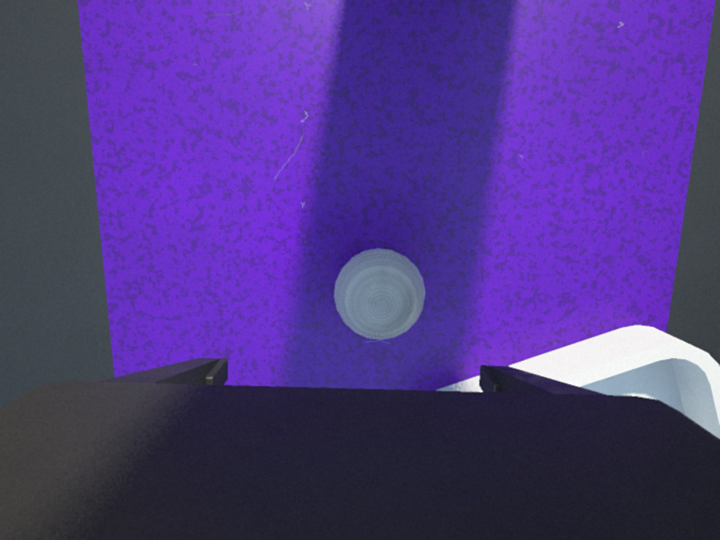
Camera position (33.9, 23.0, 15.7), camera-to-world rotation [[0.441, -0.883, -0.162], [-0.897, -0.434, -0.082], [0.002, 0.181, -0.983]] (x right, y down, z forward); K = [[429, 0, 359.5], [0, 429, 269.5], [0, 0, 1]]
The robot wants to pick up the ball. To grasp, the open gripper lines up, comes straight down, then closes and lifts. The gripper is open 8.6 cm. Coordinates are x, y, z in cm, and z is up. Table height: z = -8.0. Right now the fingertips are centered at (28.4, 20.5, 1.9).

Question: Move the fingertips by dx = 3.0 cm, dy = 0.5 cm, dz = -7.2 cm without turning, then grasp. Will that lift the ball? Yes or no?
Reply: No

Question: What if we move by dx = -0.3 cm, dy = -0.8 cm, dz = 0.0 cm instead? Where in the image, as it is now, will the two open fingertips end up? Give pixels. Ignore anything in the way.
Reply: (246, 384) and (495, 390)

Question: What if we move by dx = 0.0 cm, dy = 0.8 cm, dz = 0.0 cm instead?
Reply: (207, 358) and (459, 365)

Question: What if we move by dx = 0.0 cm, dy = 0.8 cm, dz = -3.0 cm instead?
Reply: (233, 330) and (443, 336)

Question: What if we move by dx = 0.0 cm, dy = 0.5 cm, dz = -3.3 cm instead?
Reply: (240, 331) and (445, 337)

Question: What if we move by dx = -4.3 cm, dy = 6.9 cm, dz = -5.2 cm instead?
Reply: (89, 339) and (275, 344)

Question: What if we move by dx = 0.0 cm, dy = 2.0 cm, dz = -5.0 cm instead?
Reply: (220, 304) and (410, 310)

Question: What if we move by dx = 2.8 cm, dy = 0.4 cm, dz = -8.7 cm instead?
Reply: (291, 252) and (452, 257)

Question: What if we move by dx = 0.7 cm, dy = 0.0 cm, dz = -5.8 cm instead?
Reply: (271, 305) and (452, 310)
